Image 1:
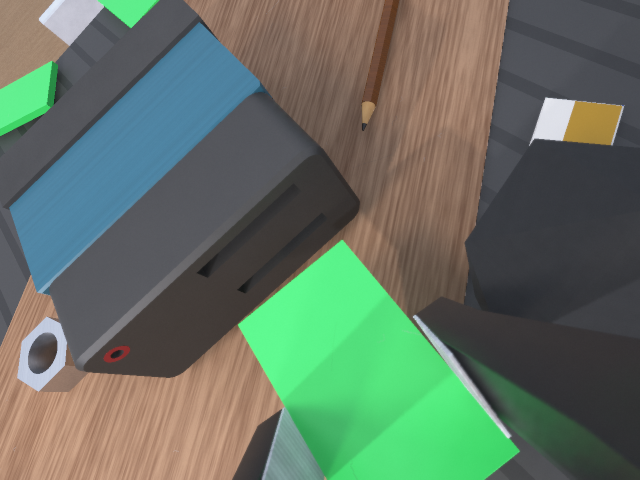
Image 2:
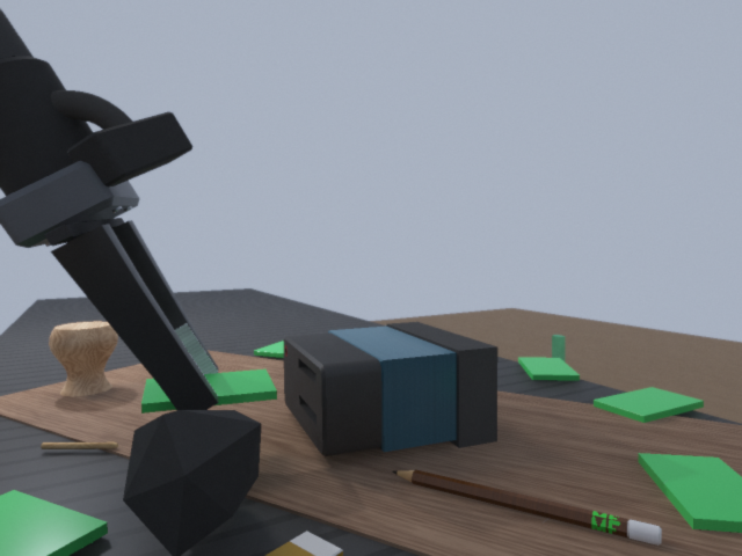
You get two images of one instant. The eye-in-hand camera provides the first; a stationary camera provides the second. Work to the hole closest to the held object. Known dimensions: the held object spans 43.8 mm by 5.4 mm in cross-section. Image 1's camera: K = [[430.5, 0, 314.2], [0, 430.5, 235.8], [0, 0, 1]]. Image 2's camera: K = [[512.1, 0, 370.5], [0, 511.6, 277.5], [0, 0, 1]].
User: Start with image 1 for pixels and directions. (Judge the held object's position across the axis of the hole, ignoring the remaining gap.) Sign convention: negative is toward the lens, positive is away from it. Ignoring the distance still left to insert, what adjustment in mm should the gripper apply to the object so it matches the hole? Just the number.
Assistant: -6
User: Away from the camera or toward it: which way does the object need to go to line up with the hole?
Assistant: toward
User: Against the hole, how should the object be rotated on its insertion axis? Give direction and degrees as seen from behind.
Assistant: Anticlockwise 4°
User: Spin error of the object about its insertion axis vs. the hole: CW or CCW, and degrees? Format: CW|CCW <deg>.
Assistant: CW 4
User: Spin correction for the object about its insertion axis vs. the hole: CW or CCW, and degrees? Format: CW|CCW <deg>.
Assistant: CCW 4
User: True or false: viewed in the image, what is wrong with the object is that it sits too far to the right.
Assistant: True
